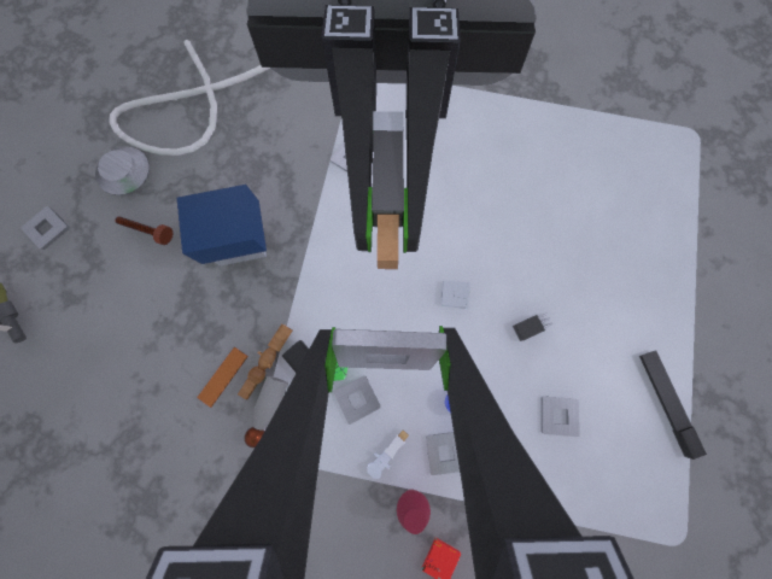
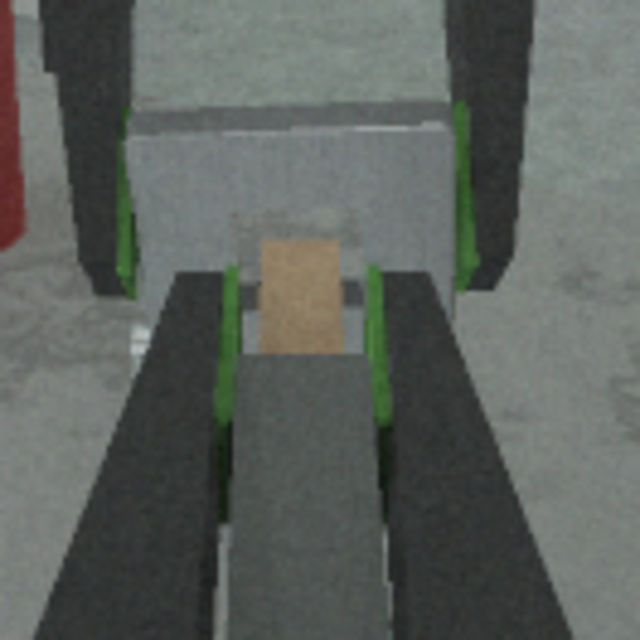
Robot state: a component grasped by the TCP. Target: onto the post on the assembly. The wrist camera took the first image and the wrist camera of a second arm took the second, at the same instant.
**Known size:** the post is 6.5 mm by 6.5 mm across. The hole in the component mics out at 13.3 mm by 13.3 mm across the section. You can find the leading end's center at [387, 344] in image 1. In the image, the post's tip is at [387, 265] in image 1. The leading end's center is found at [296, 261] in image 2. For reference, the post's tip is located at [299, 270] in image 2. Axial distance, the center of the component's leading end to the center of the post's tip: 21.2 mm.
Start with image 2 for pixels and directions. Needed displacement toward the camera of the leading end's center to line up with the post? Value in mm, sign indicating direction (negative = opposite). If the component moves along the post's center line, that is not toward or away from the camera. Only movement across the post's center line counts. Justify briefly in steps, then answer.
Image 2: leading end at [296, 261], post at [299, 270]
Image 1: leading end at [387, 344], post at [387, 265]
Let g be the gap along the axis, d the offset away from image 2's camera, and s the offset to the right in image 2
s ≈ -0.3 mm
In image 2 it looks 1.0 mm out along the axis: 0.62 g - 0.78 d = 1.0
In image 1 it looks 25.7 mm out along the axis: 0.91 g + 0.41 d = 25.7
Solving: g = 21.2 mm, d = 15.6 mm
Answer: 15.6

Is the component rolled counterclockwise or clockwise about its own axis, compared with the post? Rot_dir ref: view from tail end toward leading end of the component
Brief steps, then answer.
Across its leading end, its midline runs from [139, 266] to [455, 255]
Matched to the post, that would run from [138, 260] to [454, 262]
So it's rolled about 3° clockwise
Answer: Clockwise

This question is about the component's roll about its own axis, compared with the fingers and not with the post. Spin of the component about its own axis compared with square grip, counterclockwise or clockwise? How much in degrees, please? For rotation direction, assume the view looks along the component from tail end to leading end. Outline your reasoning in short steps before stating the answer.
Across its leading end, its midline runs from [139, 266] to [455, 255]
Square in the fingers, that would run from [138, 260] to [454, 262]
So it's rolled about 3° clockwise
Answer: 3° clockwise

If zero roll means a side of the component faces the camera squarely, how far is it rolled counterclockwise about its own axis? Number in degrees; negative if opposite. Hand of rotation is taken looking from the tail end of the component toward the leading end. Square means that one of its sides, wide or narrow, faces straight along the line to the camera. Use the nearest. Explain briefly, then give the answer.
Across its leading end, its midline runs from [139, 266] to [455, 255]
Square to the camera, that would run from [138, 258] to [454, 264]
So it's rolled about 4° clockwise
Answer: -4

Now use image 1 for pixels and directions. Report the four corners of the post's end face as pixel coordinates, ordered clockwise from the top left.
[376, 260], [398, 260], [398, 269], [377, 269]

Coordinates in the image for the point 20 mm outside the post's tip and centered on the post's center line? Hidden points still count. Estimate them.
[387, 328]

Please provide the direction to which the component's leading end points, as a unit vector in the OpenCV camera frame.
[0.02, -0.92, 0.39]

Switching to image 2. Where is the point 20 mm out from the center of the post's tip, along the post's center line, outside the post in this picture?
[297, 141]

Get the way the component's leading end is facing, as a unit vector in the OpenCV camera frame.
[-0.01, 0.57, -0.82]

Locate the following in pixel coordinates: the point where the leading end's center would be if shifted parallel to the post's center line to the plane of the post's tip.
[299, 405]

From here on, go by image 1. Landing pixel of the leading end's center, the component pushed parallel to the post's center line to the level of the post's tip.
[388, 283]
